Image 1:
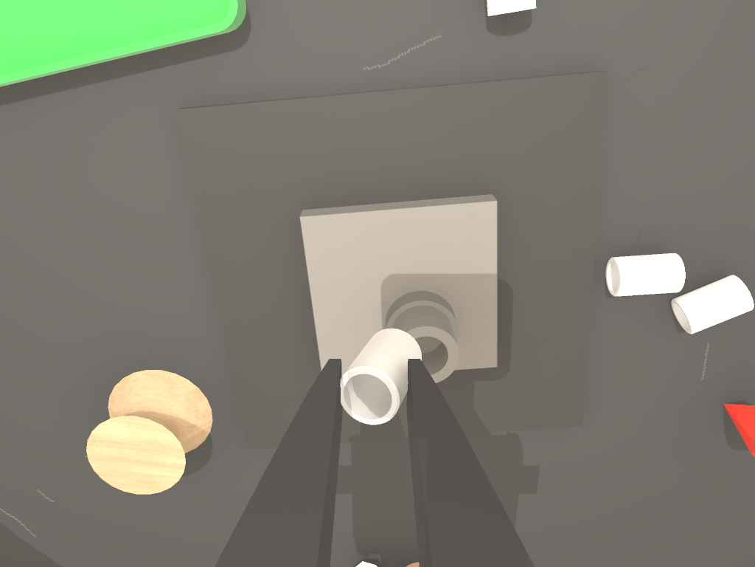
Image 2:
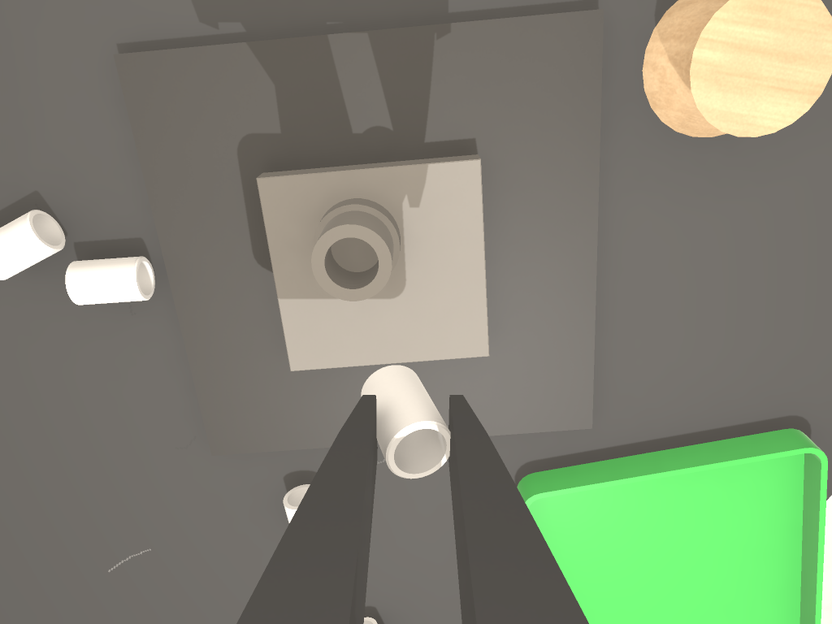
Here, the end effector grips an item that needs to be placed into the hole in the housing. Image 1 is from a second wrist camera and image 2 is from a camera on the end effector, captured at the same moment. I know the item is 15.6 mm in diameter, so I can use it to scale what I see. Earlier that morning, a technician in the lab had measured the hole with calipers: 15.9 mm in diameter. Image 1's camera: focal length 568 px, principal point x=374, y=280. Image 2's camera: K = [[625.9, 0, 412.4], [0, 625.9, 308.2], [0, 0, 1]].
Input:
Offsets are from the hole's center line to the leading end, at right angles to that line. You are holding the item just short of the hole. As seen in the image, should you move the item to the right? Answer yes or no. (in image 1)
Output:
Yes
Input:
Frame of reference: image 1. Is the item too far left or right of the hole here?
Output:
left
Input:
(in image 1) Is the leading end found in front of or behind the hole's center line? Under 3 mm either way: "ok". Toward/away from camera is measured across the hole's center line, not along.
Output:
In front
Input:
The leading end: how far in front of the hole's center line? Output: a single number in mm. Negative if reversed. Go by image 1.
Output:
23.4
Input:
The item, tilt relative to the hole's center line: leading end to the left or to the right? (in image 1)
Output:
Right
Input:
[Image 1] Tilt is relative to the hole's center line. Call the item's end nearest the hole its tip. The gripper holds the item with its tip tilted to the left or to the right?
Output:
The tip is tilted to the right.
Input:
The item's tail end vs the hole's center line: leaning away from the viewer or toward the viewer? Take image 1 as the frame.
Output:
Toward
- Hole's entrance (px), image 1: x=425, y=356
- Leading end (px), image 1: x=394, y=354
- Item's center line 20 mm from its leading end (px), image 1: x=372, y=388
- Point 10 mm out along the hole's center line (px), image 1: x=428, y=371
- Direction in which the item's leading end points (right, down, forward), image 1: [0.30, -0.30, 0.91]
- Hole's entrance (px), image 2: x=351, y=263
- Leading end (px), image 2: x=391, y=391
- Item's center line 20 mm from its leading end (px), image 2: x=414, y=440
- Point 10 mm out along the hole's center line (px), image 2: x=348, y=274
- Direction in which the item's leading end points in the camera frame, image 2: [-0.30, -0.43, 0.85]
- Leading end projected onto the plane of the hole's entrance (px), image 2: x=394, y=332
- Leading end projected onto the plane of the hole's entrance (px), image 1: x=390, y=299
